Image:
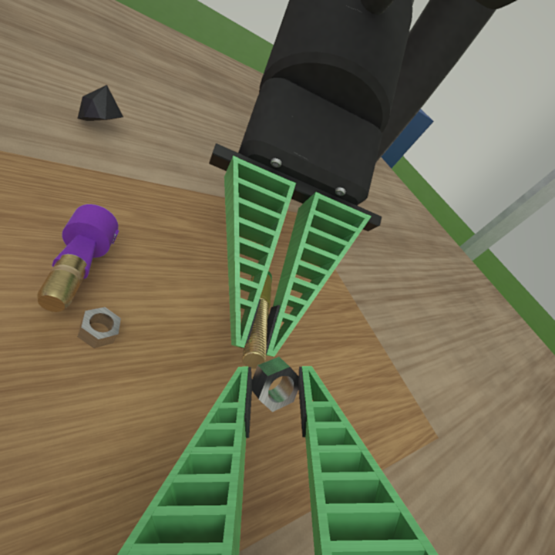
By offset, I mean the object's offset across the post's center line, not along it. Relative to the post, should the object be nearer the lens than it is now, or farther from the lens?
Farther
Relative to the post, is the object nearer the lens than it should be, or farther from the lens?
Nearer
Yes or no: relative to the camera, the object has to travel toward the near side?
No
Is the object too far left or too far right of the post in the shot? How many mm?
Right, 7.1 mm
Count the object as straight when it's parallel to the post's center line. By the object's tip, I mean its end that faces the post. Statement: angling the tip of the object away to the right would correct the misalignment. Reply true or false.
true
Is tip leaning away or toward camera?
away
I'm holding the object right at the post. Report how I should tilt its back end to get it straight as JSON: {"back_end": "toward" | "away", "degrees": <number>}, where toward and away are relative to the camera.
{"back_end": "away", "degrees": 16}
